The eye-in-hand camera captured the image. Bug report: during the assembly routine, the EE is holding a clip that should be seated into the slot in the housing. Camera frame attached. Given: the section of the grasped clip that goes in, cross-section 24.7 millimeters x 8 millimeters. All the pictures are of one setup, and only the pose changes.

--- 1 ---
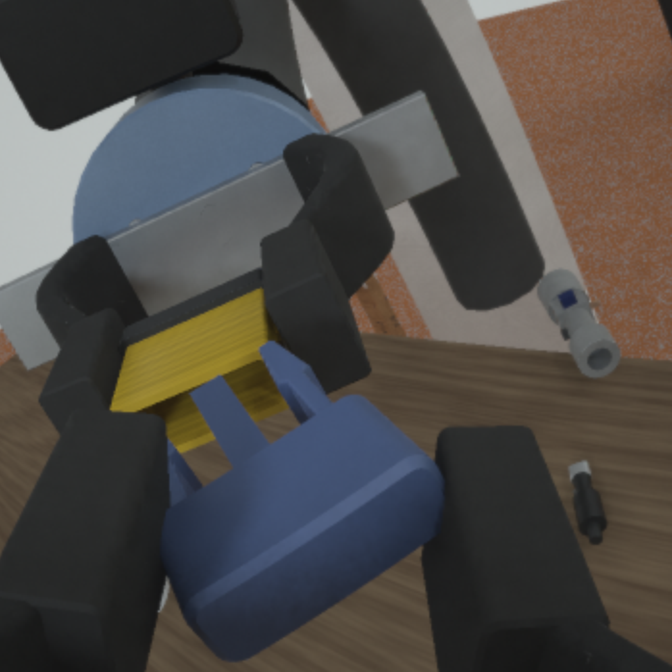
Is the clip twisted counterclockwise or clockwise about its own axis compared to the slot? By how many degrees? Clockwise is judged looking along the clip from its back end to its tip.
2° counterclockwise

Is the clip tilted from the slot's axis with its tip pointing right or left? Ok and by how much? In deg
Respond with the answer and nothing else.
16° left
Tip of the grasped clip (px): (218, 404)
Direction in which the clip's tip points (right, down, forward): [-0.37, -0.15, 0.92]

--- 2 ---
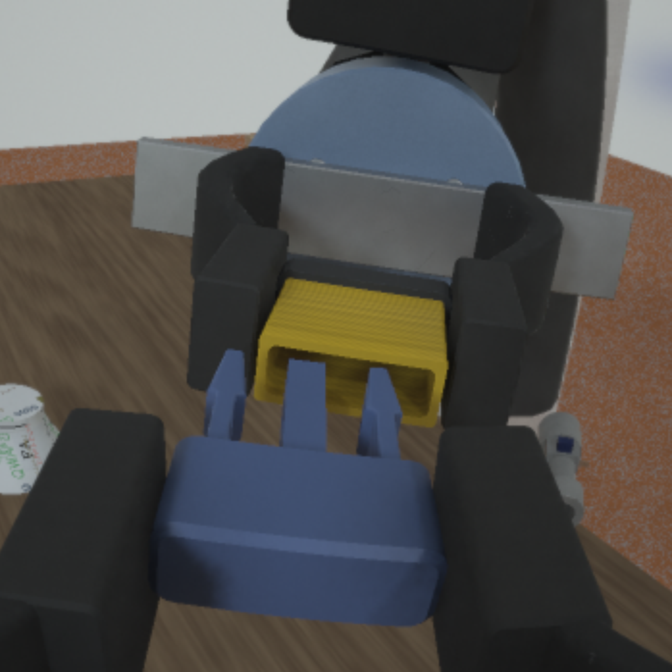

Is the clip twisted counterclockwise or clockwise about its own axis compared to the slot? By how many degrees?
1° clockwise

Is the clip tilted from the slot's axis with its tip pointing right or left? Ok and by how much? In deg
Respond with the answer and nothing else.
7° left
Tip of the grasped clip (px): (303, 384)
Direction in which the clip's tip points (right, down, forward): [0.00, -0.25, 0.97]

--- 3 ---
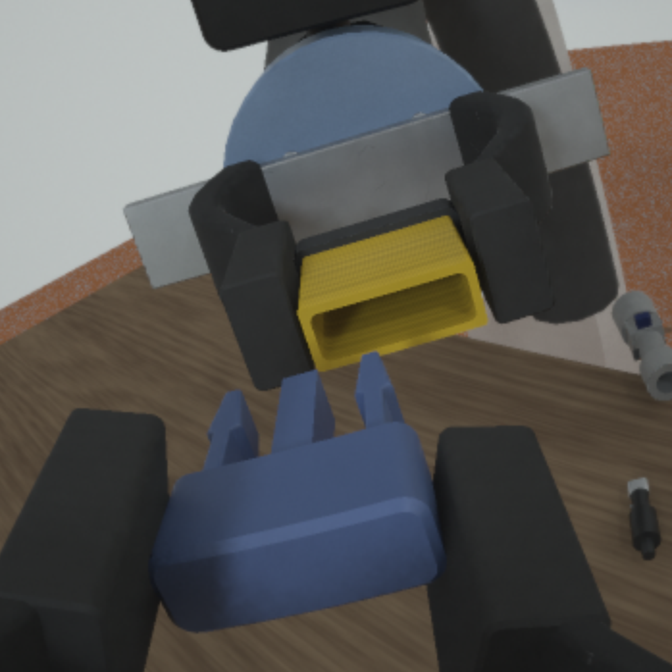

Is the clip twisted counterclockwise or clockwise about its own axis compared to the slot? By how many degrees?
1° counterclockwise

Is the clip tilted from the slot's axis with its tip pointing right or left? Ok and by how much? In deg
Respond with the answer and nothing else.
1° right
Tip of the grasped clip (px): (309, 397)
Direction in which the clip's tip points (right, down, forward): [0.02, -0.17, 0.98]

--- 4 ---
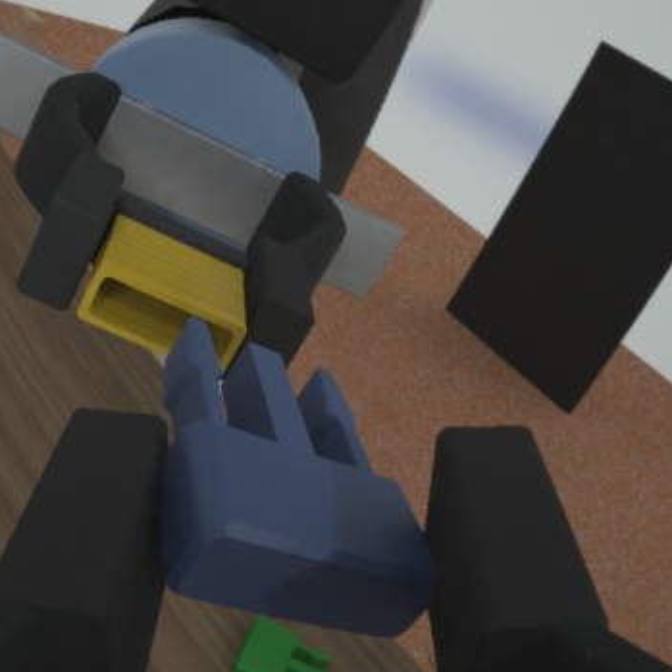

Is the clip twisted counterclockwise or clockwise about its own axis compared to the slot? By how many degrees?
2° clockwise

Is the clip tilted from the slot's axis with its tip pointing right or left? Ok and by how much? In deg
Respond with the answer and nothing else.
7° left
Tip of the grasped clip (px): (249, 368)
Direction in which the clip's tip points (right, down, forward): [-0.23, -0.35, 0.91]

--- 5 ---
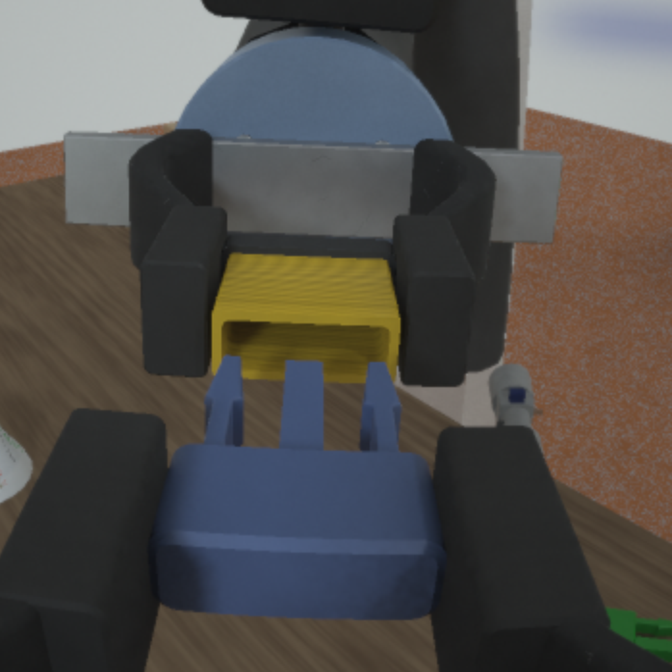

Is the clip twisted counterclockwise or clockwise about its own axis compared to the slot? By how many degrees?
0°

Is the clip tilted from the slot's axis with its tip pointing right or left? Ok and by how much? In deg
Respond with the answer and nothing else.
0°
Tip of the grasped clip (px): (303, 384)
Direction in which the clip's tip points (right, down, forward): [0.00, -0.25, 0.97]

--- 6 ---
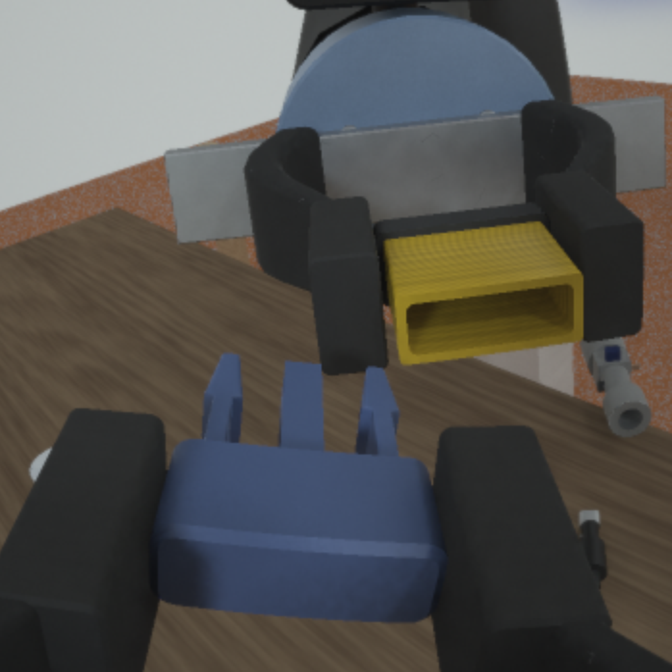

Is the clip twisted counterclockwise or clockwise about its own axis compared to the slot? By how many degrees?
13° clockwise

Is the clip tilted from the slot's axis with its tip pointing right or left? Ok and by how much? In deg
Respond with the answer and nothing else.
1° left
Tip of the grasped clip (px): (300, 386)
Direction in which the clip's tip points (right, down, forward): [-0.01, -0.24, 0.97]

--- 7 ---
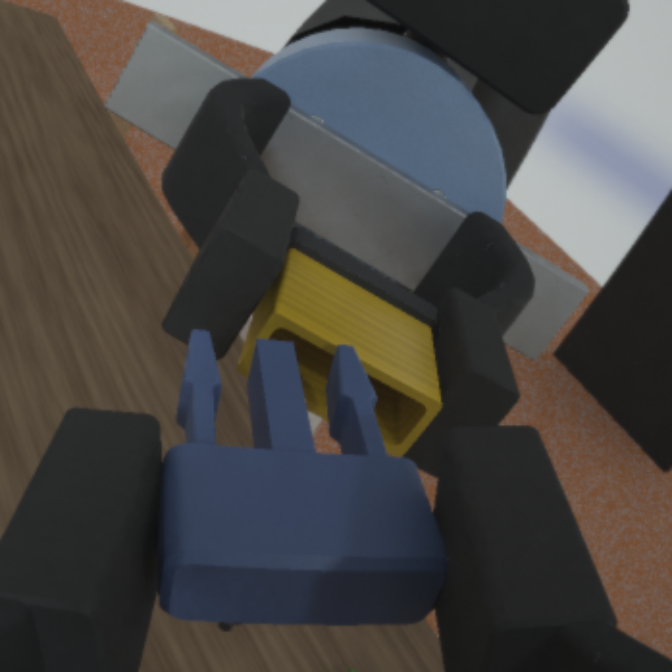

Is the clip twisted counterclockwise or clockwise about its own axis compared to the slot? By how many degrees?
19° counterclockwise

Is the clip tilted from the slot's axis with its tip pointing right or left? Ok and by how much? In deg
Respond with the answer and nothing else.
12° left
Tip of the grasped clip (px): (269, 362)
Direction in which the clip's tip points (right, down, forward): [-0.14, -0.38, 0.91]
